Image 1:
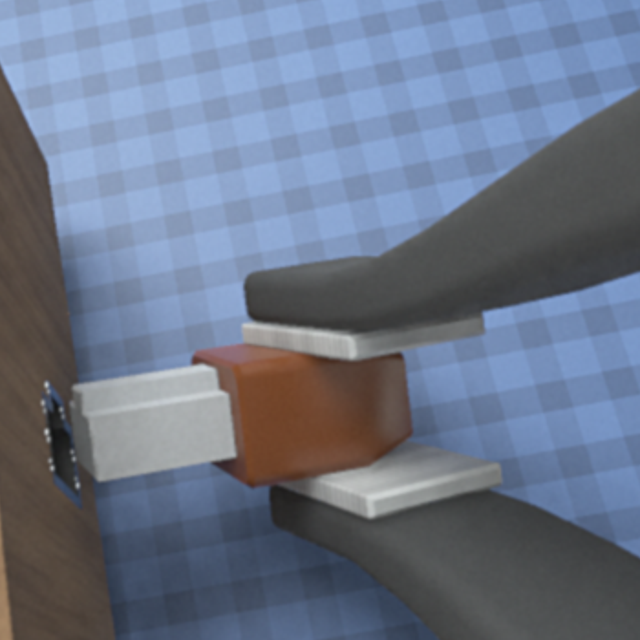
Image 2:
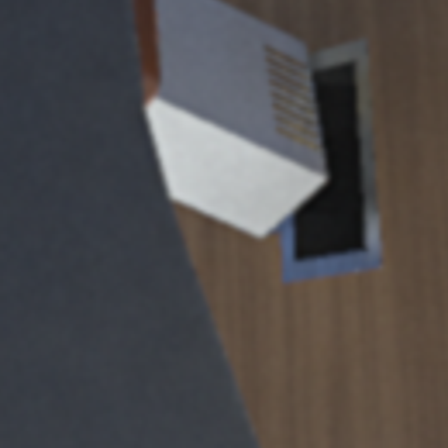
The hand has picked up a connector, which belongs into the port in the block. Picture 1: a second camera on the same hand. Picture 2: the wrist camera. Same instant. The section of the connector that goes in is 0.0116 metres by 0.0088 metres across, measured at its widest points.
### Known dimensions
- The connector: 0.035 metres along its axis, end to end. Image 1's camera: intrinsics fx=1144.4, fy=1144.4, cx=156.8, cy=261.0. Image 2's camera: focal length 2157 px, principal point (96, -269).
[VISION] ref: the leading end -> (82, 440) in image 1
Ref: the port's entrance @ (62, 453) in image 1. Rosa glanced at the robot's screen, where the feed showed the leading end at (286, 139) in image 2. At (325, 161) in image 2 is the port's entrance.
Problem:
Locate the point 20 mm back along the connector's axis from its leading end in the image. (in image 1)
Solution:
(260, 409)

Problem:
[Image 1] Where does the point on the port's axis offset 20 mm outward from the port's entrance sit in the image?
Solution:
(252, 416)

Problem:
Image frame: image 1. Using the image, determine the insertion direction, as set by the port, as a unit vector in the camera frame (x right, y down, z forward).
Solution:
[-0.98, 0.20, 0.06]

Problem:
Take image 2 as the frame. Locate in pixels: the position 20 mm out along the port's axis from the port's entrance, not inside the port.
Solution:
(73, 136)

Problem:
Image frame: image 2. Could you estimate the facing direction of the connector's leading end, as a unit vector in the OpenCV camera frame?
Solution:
[0.82, 0.44, 0.37]

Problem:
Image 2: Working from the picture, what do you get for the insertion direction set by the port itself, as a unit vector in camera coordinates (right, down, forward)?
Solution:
[0.81, 0.19, 0.55]

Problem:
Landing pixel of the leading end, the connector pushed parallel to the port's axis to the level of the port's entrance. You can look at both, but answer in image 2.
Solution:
(309, 142)

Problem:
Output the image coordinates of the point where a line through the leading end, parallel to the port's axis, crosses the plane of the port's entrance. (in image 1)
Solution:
(63, 443)

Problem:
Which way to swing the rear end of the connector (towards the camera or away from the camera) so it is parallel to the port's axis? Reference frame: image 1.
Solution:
towards

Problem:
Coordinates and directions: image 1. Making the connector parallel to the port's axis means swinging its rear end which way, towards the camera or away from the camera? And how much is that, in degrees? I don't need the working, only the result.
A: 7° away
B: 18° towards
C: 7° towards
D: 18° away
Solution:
B

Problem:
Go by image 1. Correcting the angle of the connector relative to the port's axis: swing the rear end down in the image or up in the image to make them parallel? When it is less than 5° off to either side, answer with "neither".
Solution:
neither

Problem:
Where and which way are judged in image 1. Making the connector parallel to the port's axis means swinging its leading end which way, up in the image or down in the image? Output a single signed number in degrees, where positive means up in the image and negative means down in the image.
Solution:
-1

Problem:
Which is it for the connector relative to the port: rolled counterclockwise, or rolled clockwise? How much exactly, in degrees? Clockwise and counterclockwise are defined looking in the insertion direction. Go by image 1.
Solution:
27° counterclockwise

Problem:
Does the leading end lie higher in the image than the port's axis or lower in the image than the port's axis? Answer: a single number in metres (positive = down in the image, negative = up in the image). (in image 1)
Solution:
-0.0010

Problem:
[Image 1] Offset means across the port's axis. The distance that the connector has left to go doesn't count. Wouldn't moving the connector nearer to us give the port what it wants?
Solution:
Yes

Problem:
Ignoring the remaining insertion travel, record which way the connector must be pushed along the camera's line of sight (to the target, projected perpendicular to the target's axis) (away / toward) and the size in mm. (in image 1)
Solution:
Toward, 1.8 mm

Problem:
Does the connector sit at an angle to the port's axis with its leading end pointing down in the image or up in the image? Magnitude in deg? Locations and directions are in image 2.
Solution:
16° down

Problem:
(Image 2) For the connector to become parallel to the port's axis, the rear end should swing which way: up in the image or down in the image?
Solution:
down

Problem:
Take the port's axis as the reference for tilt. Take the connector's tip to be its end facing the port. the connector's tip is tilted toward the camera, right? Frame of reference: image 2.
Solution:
yes

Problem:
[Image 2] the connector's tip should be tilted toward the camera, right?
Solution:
no
